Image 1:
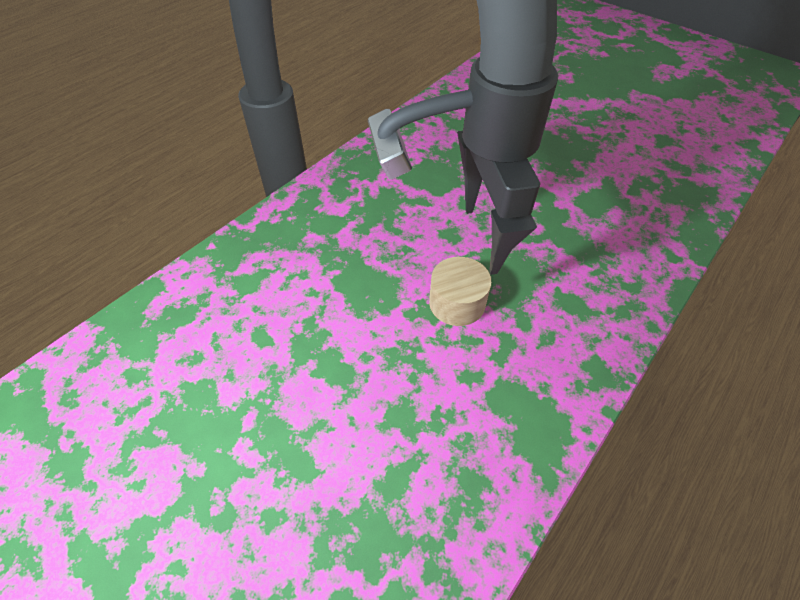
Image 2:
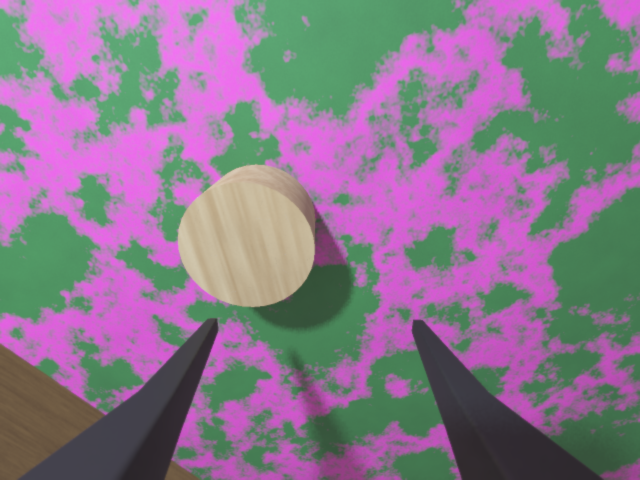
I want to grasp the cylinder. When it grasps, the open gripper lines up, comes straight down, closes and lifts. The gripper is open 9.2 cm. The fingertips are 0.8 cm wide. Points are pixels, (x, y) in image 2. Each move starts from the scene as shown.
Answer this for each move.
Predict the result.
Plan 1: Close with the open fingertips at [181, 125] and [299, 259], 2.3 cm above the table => A finger hits the cylinder on the way in.
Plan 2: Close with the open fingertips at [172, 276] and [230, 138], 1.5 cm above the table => It slips out as the fingers close.
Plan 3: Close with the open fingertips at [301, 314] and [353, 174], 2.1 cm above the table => The fingers miss it, and close on air.
